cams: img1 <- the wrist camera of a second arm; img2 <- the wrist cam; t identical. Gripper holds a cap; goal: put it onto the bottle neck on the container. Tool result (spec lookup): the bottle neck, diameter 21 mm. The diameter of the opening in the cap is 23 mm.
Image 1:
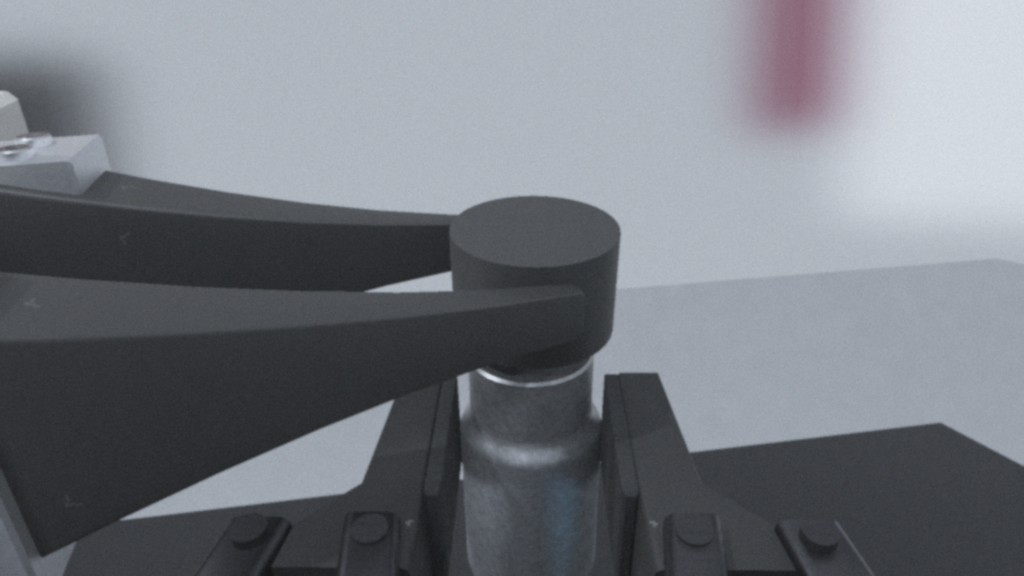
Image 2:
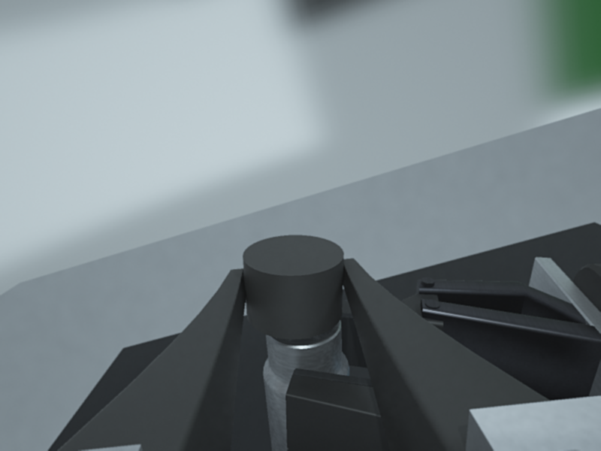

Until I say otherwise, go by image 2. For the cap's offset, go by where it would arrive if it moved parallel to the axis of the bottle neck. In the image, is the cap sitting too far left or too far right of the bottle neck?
Left

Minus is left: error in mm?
-2.1 mm

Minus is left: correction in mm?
2.1 mm

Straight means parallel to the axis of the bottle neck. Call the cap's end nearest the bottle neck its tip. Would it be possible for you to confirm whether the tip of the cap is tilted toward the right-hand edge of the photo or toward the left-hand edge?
It is tilted toward the left-hand edge.

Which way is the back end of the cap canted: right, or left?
It's canted right.

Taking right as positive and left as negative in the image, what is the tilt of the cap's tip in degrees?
-3°

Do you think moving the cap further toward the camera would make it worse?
No

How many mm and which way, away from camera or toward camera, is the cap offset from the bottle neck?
1.0 mm away from the camera.
